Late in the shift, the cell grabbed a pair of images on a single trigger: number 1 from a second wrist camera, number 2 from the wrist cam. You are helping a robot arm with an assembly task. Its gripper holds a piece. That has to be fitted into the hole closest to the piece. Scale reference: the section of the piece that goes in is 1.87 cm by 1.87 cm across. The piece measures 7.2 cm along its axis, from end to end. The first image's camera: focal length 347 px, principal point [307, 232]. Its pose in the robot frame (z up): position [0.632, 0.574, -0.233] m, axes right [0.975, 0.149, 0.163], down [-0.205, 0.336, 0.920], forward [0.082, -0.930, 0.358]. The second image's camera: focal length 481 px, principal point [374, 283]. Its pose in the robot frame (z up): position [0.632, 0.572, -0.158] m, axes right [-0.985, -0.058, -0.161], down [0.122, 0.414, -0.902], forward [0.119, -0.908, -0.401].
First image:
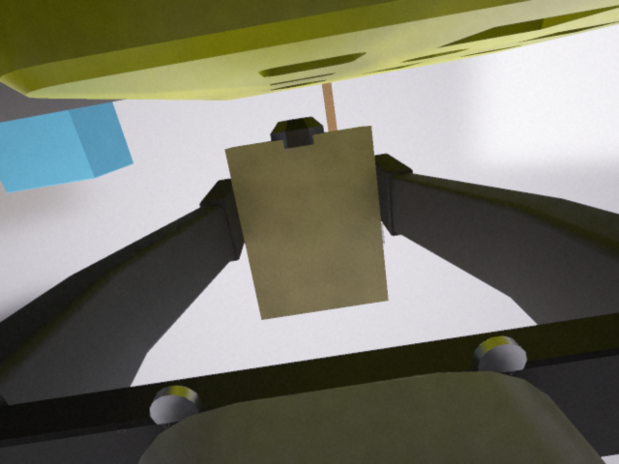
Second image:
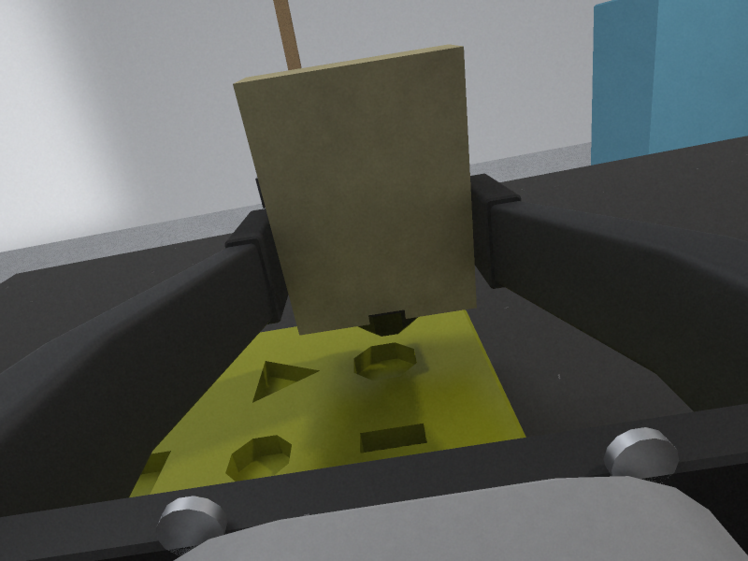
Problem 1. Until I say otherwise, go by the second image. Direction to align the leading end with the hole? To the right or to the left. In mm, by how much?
Left, 3.0 mm

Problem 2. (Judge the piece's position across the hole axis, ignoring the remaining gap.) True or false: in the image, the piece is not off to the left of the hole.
True

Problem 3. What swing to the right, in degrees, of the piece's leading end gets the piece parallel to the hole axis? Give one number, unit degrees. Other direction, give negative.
0.7

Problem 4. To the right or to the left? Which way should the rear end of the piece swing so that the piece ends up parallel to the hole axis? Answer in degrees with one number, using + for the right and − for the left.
-0.7

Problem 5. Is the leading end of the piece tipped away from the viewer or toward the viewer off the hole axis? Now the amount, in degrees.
Away, 4.4°

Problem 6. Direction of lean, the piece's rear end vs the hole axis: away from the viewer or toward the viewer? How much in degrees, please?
Toward, 4.4°

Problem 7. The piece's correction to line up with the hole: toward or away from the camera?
Toward

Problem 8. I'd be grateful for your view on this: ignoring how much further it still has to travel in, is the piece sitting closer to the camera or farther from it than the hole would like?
farther
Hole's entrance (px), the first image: [298, 85]
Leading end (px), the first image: [294, 119]
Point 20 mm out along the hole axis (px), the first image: [307, 145]
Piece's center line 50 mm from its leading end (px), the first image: [315, 251]
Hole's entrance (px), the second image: [384, 360]
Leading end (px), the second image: [388, 324]
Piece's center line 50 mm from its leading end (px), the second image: [362, 158]
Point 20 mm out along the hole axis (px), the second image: [373, 301]
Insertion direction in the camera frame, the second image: [0.16, 0.90, 0.40]
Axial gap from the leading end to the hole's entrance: 10.6 mm
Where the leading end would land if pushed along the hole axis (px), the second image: [393, 353]
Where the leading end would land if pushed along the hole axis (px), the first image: [289, 87]
